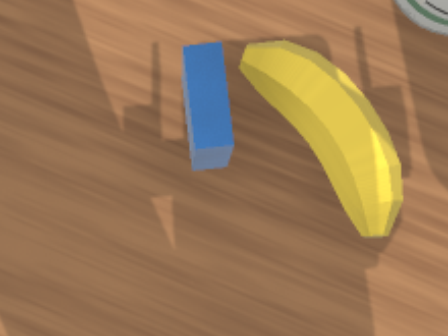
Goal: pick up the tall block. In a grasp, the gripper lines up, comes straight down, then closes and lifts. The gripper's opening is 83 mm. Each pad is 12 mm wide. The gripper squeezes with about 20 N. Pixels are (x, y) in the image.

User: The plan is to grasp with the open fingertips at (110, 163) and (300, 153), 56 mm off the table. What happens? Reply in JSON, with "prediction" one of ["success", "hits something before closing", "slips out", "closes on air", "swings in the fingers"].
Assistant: {"prediction": "success"}
